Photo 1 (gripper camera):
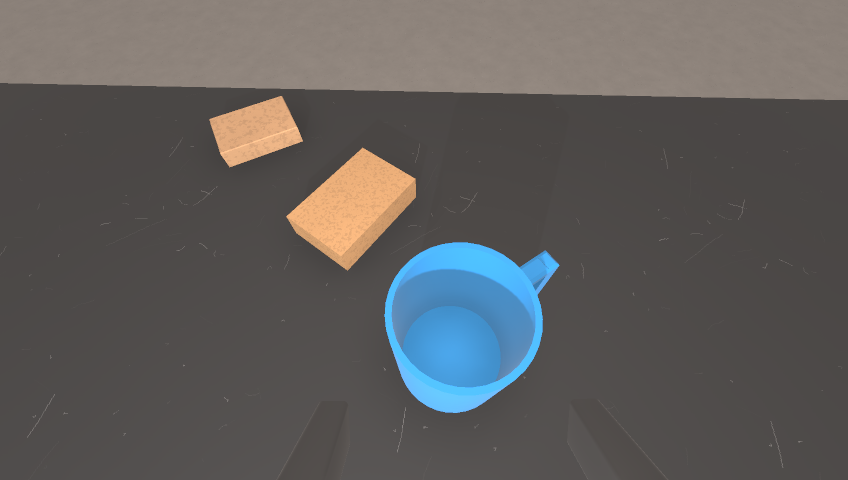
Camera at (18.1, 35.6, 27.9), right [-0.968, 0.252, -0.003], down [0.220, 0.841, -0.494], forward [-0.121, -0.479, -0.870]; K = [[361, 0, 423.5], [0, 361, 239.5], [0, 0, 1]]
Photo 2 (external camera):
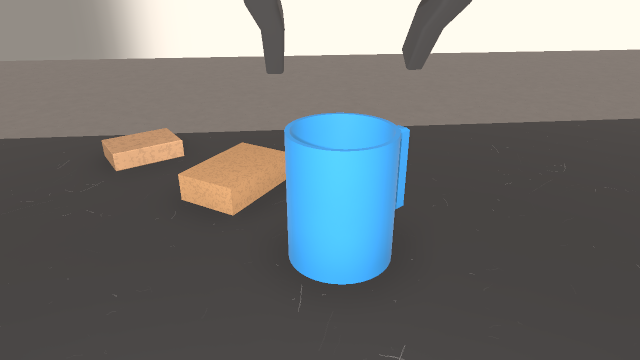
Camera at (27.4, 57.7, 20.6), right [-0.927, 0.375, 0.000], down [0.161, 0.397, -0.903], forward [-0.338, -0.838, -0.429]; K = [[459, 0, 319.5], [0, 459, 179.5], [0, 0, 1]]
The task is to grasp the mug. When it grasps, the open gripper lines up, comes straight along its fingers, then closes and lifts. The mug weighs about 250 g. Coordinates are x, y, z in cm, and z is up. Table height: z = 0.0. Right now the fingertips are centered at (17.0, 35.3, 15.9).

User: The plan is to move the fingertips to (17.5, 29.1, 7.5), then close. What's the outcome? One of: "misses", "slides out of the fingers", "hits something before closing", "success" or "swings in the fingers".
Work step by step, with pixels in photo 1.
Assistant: Open fingertips: (349, 317) and (462, 316)
Their height above the table: 7.5 cm
Way in: clear.
The fingers overlap it by 4.0 cm from their tips.
Width at the pads: 1.2 cm
Once gripped, the pads press on it about 15° from head-on.
Weight: about 250 g
Center of mass: (462, 334)
The pads can hold that.
Answer: success

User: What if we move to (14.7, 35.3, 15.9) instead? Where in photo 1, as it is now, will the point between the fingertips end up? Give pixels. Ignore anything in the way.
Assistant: (529, 402)

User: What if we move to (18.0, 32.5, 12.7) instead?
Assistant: (409, 359)

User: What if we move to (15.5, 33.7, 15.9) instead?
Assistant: (488, 358)

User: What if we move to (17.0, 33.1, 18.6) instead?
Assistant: (442, 326)
